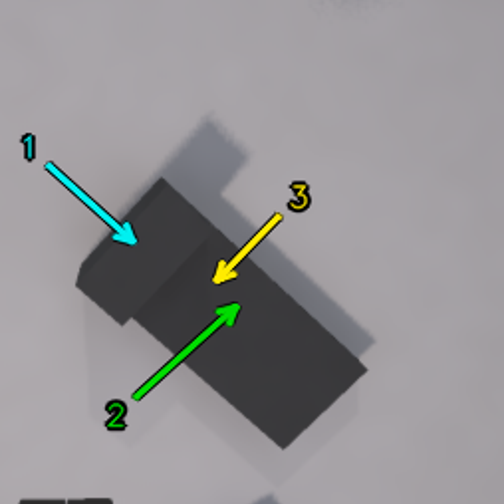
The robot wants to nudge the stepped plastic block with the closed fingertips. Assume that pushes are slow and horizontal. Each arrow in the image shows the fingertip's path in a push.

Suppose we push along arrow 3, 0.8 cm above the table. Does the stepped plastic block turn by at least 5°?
No
